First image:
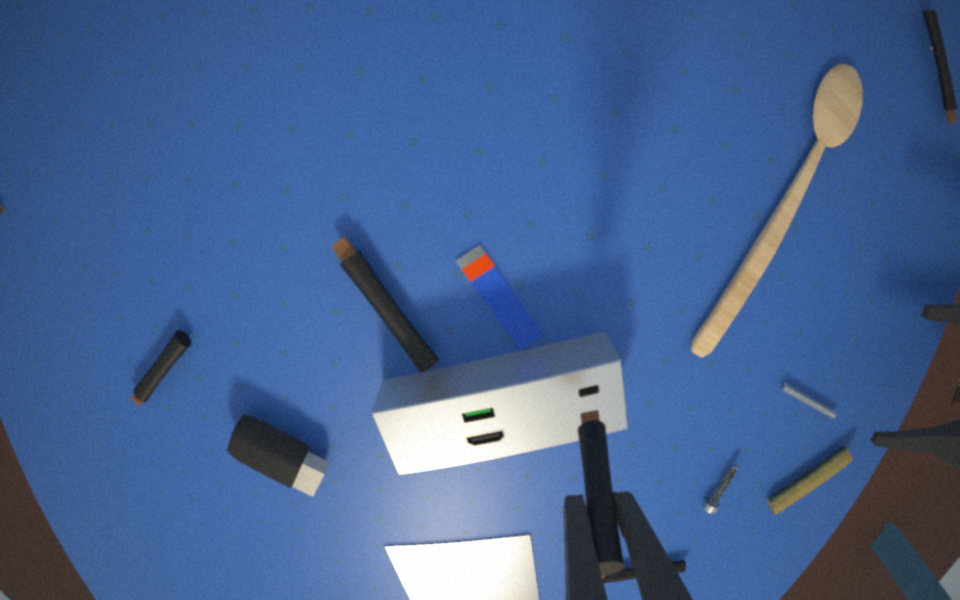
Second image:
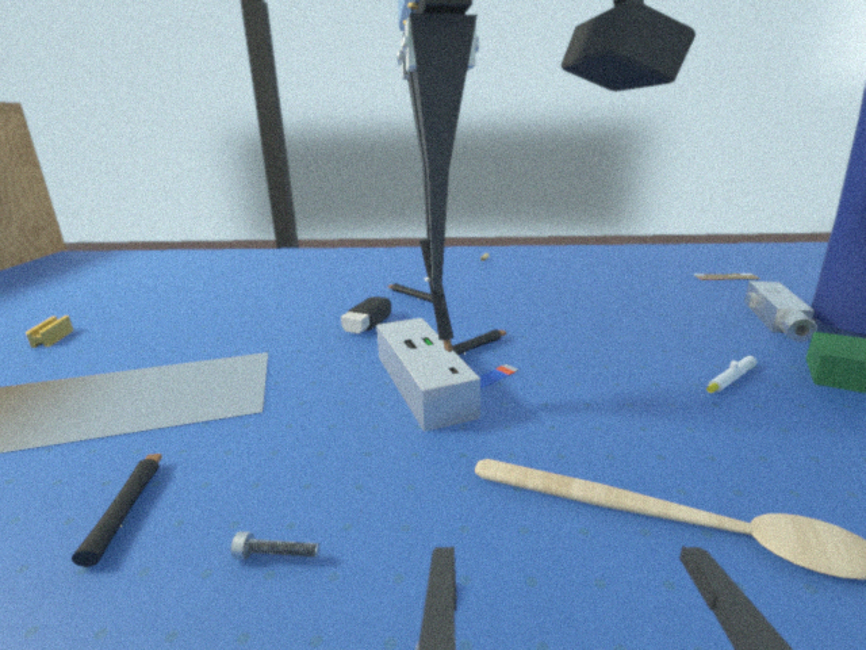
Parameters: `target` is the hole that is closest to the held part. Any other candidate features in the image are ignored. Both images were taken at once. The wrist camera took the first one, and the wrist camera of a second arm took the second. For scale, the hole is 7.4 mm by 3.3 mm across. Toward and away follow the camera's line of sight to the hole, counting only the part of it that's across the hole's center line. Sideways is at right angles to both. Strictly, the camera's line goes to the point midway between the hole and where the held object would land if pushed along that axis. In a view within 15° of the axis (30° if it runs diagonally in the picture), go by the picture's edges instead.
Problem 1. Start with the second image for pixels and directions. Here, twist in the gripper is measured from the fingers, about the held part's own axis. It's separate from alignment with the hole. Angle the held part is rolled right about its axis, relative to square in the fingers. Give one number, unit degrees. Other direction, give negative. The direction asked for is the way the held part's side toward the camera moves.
17

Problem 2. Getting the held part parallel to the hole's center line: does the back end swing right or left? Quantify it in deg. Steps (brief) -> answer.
Tip at (448, 350)
50 mm back along its center line: (431, 259)
If it were straight, that would be at (447, 259)
The difference has a component of 16.8 px left
At about 1.99 px/mm, that's 16.8 / 1.99 = 8.4 mm
Its back end leans asin(8.4 / 50) = 10° that way, so its tip points right
Answer: 10° right

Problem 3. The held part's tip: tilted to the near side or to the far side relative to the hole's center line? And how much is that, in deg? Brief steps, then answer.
If it were straight, the held part would be seen about 65° from end-on
It's seen about 69° from end-on
Its back end leans 69 - 65 = 4° to the far side, so its tip points to the near side
Answer: 4° to the near side

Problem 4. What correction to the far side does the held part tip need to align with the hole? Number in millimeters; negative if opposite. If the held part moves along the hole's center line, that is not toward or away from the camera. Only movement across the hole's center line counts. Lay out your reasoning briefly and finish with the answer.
The second image: tip at (448, 350), hole at (453, 370)
The first image: tip at (589, 413), hole at (588, 391)
Let g be the gap along the axis, d the offset away from the second image's camera, and s the offset to the right in the second image
s ≈ -2.5 mm
In the second image it looks 10.8 mm out along the axis: 0.89 g + 0.46 d = 10.8
In the first image it looks -2.6 mm across the axis (right is positive): -0.84 d + 0.54 s = -2.6
Solving: g = 11.4 mm, d = 1.5 mm
Answer: -1.5
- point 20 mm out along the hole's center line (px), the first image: (601, 422)
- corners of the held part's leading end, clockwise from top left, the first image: (580, 412), (598, 409), (599, 414), (581, 417)
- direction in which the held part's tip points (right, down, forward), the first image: [0.09, -0.49, 0.86]
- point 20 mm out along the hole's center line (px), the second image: (453, 336)
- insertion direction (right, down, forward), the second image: [0.02, 0.92, 0.38]
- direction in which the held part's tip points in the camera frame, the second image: [0.19, 0.93, 0.30]
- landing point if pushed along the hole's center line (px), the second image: (449, 369)
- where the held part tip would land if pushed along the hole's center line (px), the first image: (583, 396)

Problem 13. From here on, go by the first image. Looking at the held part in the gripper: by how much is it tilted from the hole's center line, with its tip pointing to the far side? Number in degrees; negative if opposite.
-6

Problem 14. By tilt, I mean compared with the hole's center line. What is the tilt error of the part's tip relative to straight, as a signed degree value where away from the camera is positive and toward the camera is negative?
-6°

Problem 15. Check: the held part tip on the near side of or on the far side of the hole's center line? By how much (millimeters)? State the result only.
1.3 mm to the far side

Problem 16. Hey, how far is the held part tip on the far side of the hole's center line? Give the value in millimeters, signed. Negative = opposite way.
1.3
